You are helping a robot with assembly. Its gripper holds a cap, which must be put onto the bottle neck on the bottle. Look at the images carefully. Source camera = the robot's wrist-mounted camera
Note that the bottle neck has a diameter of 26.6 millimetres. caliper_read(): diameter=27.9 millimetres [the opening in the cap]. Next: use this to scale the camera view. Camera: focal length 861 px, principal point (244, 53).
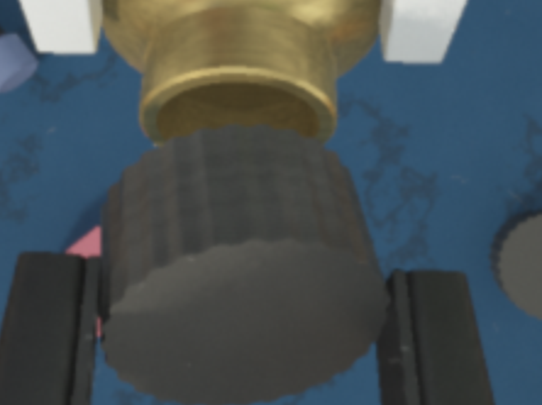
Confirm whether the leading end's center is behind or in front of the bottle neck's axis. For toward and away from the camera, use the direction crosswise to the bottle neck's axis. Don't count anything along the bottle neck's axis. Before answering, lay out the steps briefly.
Leading end at (229, 216), bottle neck at (237, 126)
Gap along the axis ≈ 10.7 mm
Pushed straight on, it lands at (232, 144)
Its miss has a component of 19.1 px away from the viewer
Scale that way ≈ 3.63 px/mm
Offset = 19.1 / 3.63 = 5.3 mm
=> Behind
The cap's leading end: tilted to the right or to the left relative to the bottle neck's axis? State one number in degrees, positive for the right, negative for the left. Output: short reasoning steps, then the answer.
Leading end at (229, 216)
10 mm back along its center line: (239, 279)
If it were straight, that would be at (227, 290)
The difference has a component of 11.8 px to the right
At about 8.09 px/mm, that's 11.8 / 8.09 = 1.5 mm
Its tail end leans asin(1.5 / 10) = 9° that way, so its leading end points to the left
=> -9
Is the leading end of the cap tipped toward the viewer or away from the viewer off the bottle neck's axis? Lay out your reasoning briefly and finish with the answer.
If it were straight, the cap would be seen about 66° from end-on
It's seen about 51° from end-on
Its tail end leans 66 - 51 = 15° toward the viewer, so its leading end points away from the viewer
=> Away
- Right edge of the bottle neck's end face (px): (333, 128)
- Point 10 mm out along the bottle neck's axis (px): (235, 194)
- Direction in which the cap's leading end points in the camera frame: [-0.13, -0.63, 0.76]
